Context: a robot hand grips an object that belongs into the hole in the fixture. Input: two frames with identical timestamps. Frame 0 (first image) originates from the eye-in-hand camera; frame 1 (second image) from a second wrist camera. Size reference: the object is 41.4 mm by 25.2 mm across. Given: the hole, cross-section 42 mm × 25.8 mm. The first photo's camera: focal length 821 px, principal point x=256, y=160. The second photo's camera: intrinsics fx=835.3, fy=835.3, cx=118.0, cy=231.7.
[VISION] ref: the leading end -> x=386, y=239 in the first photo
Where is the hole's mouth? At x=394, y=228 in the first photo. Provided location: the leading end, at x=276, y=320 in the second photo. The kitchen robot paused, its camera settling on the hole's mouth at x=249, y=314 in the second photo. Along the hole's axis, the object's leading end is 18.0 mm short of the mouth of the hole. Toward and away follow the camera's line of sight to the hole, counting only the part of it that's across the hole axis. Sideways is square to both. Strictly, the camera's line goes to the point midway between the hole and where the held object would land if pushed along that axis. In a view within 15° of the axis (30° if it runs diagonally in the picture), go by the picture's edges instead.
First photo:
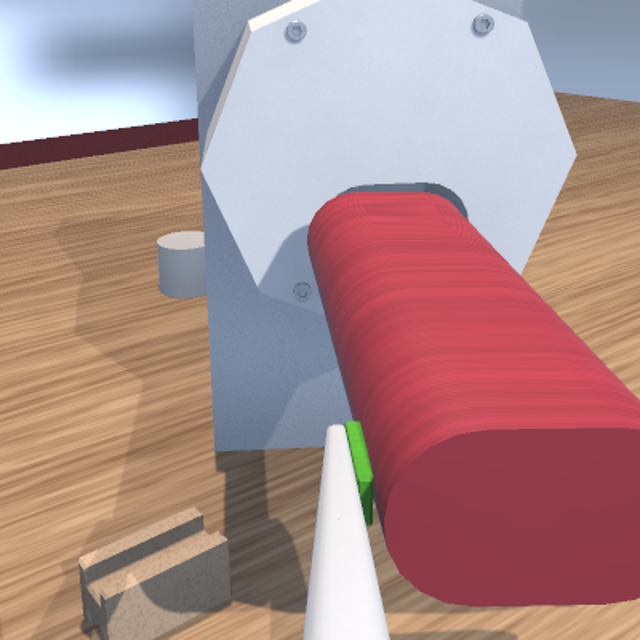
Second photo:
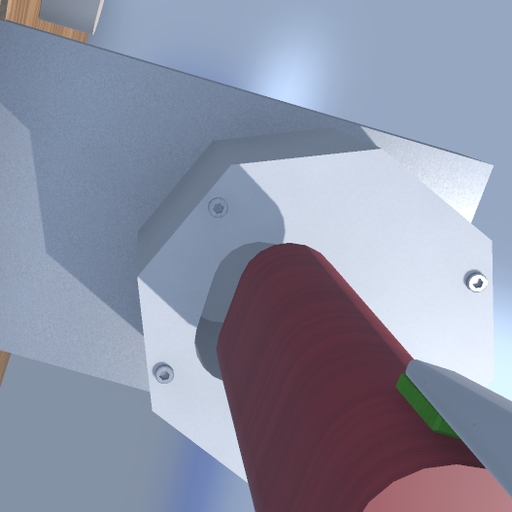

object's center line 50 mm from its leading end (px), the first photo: x=432, y=317
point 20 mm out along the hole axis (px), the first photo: x=409, y=251
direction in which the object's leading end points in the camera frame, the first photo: [-0.03, -0.22, 0.98]
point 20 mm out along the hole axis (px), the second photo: x=260, y=339
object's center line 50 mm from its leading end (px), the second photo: x=317, y=402
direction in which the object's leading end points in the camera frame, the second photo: [0.02, -0.22, 0.97]
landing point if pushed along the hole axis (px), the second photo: x=266, y=299
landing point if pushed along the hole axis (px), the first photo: x=375, y=218
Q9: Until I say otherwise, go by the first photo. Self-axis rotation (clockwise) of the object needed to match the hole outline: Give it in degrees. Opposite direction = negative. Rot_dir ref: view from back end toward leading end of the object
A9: -1.9
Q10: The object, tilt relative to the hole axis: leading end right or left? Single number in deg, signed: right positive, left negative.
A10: 0.0
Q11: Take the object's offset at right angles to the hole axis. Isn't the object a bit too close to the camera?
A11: Yes
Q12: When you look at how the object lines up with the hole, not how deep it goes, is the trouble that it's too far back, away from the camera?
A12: No
